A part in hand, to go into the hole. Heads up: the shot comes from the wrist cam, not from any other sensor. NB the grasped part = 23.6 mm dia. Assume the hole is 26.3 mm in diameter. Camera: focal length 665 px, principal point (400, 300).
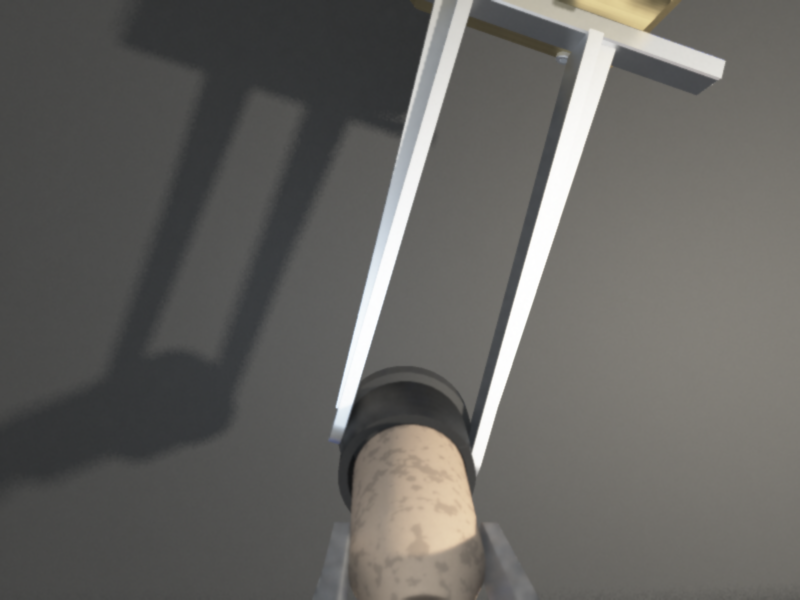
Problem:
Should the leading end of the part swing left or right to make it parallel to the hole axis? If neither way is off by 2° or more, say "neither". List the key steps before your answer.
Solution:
Leading end at (409, 473)
30 mm back along its center line: (416, 567)
If it were straight, that would be at (415, 564)
The difference has a component of 1.6 px right
At about 5.84 px/mm, that's 1.6 / 5.84 = 0.3 mm
Its rear end leans asin(0.3 / 30) = 1° that way, so its leading end points left
Answer: neither
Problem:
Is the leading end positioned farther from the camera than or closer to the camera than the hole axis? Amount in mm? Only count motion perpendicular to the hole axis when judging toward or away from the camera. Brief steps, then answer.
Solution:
Leading end at (409, 473), hole at (407, 478)
Gap along the axis ≈ 2.7 mm
Pushed straight in, it lands at (408, 467)
Its miss has a component of 10.7 px closer to the camera
Scale that way ≈ 4.08 px/mm
Offset = 10.7 / 4.08 = 2.6 mm
Answer: 2.6 mm closer
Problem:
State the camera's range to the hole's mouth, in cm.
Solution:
15.1 cm
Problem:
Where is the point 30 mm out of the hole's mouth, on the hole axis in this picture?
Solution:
(412, 567)
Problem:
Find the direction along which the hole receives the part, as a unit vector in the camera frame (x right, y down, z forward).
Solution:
[-0.02, -0.27, 0.96]
